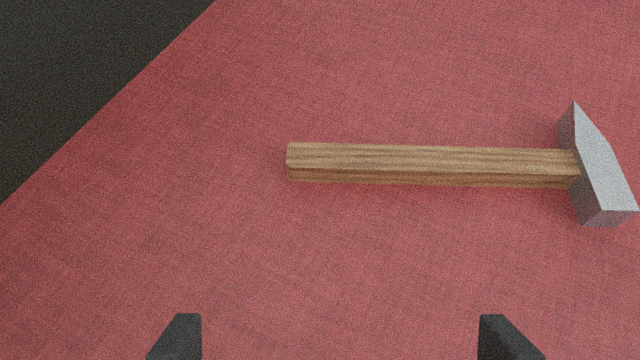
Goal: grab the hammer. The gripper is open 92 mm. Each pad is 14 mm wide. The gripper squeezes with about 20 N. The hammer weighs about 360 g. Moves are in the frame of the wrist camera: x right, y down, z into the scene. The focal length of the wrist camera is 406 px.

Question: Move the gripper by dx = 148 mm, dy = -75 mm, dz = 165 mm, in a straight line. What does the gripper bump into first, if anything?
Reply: The hammer

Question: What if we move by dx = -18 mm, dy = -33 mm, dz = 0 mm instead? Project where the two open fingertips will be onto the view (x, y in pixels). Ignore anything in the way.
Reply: (146, 235) and (423, 237)

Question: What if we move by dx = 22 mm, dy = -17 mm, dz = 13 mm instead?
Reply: (272, 274) and (523, 275)

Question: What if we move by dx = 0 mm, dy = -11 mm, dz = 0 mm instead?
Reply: (202, 301) and (477, 302)

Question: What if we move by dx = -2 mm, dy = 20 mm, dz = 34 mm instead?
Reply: (221, 351) and (441, 352)
